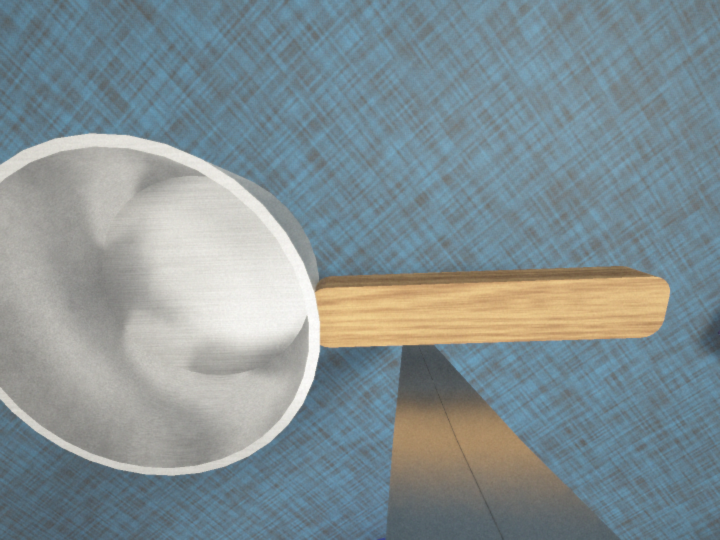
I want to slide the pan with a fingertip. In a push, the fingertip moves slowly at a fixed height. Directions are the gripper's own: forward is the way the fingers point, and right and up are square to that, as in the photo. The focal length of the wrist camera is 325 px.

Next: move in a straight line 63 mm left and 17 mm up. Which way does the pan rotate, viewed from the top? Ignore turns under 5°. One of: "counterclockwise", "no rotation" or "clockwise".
no rotation
